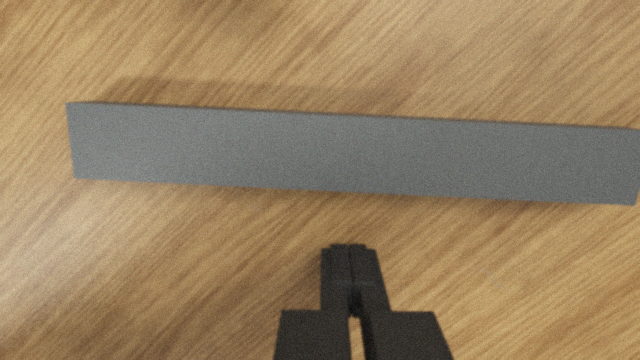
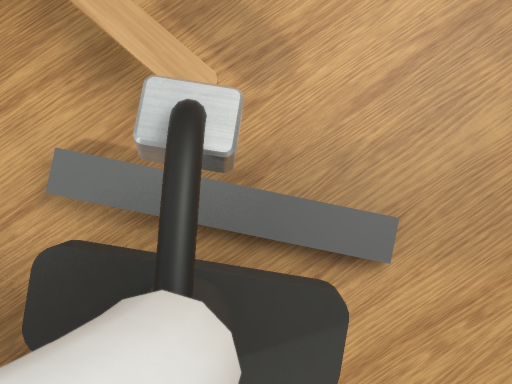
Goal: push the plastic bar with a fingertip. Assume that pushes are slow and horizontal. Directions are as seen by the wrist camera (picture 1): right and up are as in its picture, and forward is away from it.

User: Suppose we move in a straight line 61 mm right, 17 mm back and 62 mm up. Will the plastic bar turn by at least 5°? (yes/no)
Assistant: yes
